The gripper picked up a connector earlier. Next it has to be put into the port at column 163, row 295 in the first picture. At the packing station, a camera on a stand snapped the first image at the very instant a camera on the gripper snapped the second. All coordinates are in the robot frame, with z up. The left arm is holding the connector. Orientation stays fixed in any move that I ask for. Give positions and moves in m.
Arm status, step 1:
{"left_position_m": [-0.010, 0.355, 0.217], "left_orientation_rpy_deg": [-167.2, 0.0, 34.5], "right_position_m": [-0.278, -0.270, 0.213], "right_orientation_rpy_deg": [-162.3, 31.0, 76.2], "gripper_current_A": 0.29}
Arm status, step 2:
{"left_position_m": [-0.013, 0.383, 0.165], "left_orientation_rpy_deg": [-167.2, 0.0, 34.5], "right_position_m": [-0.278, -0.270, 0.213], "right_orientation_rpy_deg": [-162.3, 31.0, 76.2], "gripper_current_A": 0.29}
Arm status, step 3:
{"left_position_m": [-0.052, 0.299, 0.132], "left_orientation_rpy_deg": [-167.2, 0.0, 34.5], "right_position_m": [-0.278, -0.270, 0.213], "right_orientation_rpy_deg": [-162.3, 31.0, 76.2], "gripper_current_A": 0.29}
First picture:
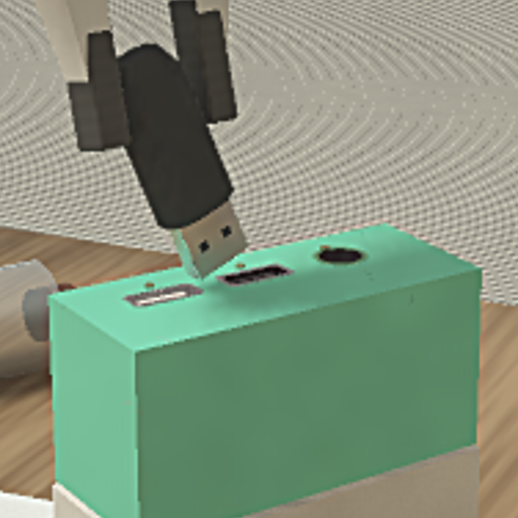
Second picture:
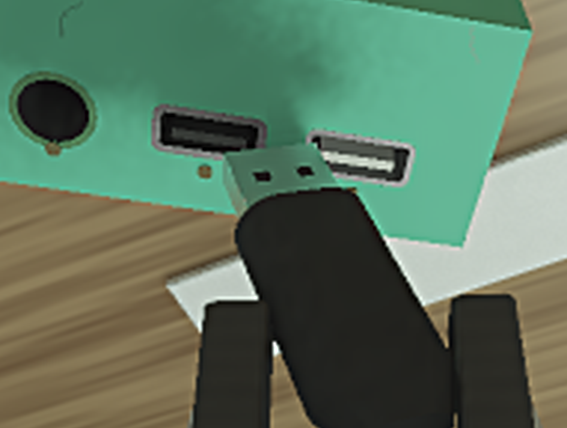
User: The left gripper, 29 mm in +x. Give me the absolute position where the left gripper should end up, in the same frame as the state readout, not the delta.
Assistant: [-0.023, 0.299, 0.132]
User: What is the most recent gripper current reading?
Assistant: 0.29 A
